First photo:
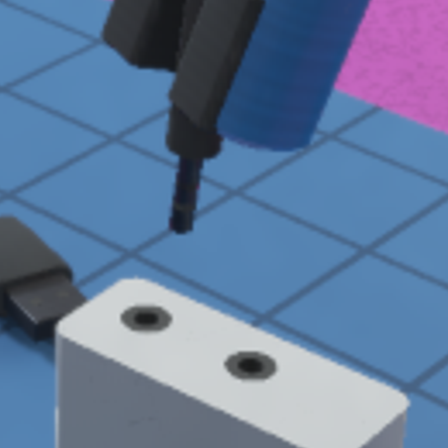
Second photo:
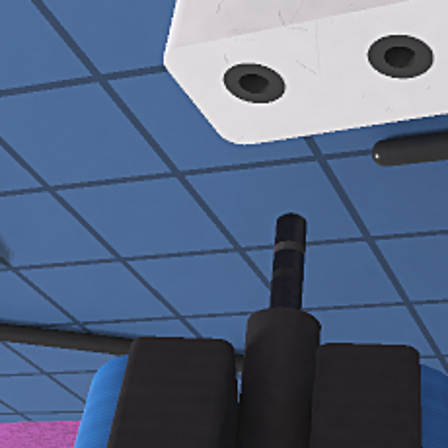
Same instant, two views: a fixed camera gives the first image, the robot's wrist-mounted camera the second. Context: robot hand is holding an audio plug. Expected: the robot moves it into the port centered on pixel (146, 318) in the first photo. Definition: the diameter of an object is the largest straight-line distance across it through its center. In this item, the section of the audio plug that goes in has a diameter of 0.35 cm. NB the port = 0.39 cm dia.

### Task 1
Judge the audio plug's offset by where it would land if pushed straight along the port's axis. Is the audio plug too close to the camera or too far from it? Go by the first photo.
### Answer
Too close

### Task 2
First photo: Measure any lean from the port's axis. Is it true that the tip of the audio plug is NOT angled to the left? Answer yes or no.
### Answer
no

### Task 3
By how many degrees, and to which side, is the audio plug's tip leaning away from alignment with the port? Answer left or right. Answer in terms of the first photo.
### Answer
5 degrees, left

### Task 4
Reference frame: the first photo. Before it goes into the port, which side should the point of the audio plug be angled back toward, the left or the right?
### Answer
It should be angled back toward the right.

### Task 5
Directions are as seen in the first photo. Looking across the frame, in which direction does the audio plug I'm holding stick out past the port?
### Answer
To the right.
